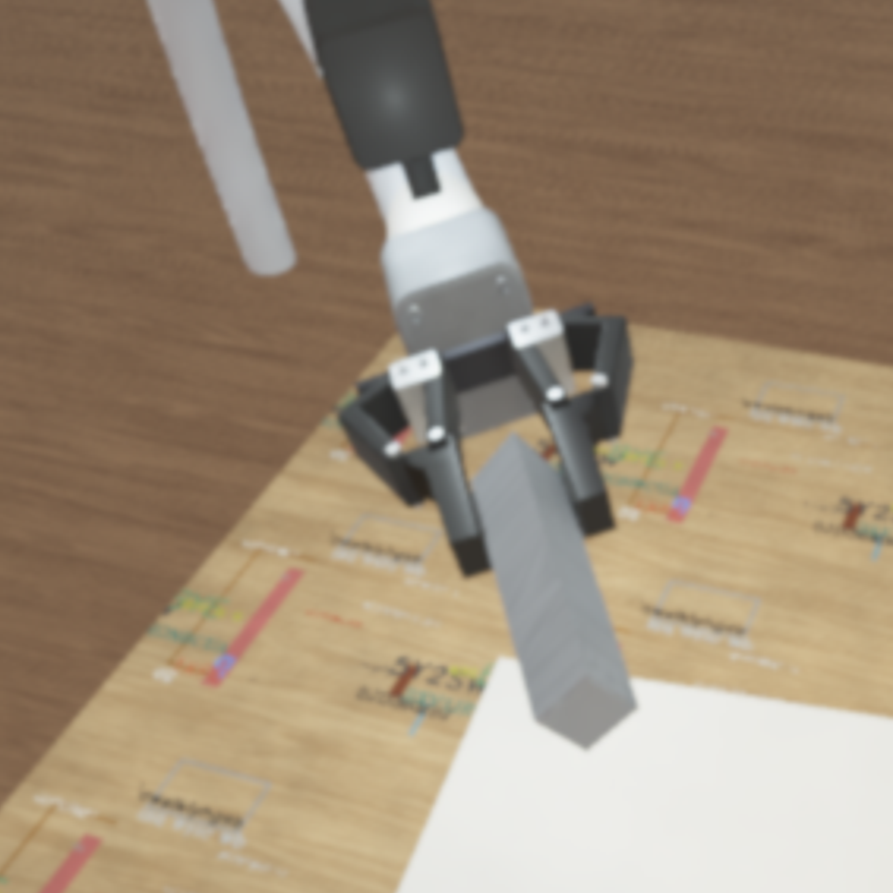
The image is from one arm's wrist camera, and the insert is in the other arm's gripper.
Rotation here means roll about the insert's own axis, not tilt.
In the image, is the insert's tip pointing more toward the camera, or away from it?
toward
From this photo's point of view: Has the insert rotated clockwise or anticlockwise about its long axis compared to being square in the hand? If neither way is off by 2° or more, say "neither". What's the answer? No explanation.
anticlockwise
